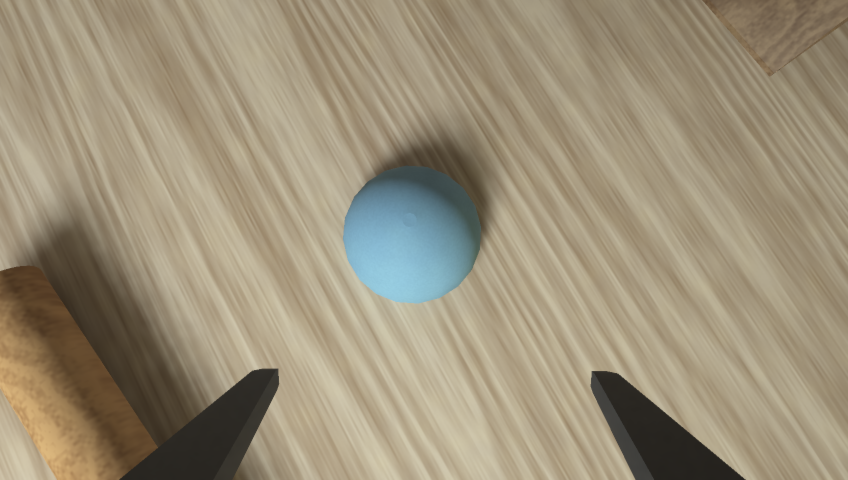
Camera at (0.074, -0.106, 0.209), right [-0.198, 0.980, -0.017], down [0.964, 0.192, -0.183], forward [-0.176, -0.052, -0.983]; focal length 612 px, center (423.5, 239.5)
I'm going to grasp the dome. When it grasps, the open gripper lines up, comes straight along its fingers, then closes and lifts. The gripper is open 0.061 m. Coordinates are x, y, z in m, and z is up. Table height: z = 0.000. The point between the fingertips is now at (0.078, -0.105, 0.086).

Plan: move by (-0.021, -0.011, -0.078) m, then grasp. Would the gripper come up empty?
Yes.

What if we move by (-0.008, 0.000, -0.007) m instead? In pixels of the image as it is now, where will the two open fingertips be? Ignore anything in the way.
(295, 336) and (588, 338)

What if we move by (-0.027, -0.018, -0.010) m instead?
(243, 234) and (519, 235)

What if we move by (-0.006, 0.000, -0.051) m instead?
(329, 347) and (548, 349)

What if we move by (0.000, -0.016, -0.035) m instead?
(252, 357) and (494, 359)

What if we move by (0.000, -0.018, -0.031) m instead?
(241, 357) and (487, 359)

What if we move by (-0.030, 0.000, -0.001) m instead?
(315, 228) and (611, 229)
